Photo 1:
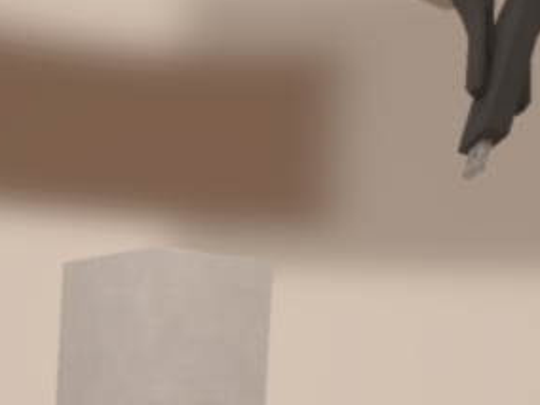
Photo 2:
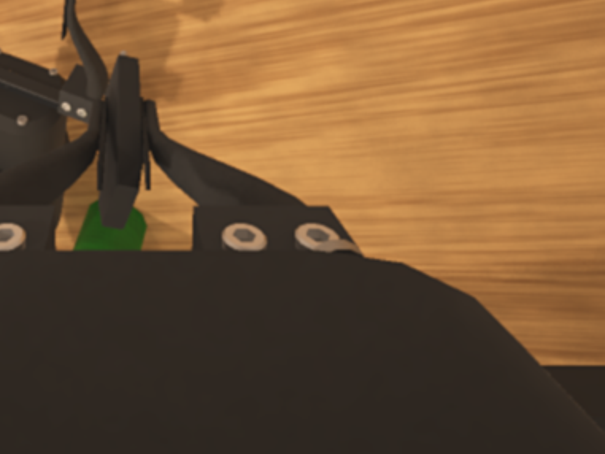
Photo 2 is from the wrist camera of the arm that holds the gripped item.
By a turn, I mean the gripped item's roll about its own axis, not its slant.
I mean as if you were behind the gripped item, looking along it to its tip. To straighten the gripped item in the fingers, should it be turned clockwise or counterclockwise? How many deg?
Counterclockwise, 15 deg
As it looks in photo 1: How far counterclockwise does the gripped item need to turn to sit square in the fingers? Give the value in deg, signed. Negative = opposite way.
-15
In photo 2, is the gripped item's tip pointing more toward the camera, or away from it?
Away
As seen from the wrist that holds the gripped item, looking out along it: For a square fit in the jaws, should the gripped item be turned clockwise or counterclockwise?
Counterclockwise
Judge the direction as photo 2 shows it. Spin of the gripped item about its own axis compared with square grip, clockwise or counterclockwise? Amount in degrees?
Clockwise, 15 deg
